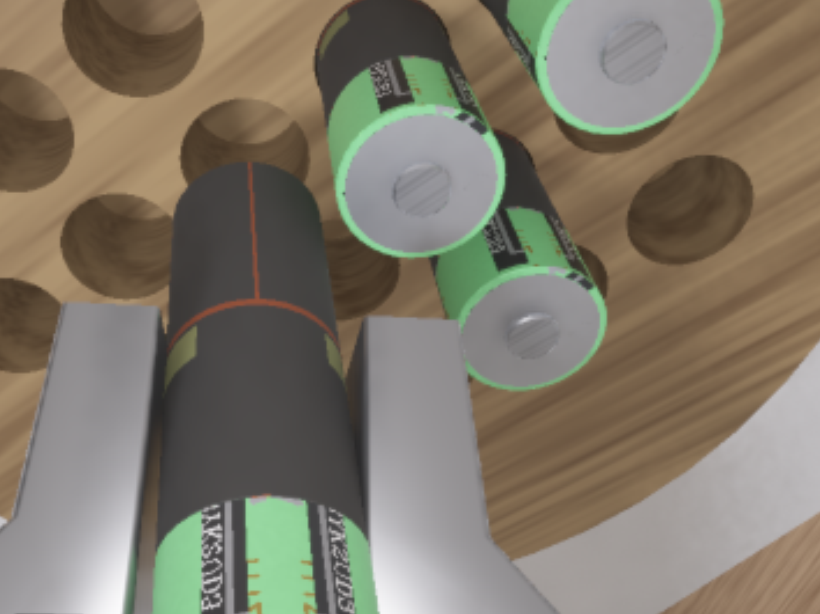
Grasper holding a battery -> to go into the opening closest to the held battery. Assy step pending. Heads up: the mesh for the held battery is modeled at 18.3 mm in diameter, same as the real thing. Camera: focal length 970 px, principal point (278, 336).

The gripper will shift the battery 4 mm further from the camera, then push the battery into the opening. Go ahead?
Not yet. Swing the battery's rear end 2° to the left and 6° nearer to the camera, pivoting on its tip. Then make that move, and guide it straight in.
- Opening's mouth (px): (245, 160)
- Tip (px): (246, 224)
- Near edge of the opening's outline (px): (245, 98)
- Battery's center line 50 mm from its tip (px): (262, 561)
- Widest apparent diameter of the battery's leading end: 147 px
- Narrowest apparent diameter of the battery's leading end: 122 px
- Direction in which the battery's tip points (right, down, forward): [-0.05, -0.66, 0.75]
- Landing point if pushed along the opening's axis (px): (248, 135)
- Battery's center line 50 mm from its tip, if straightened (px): (243, 523)
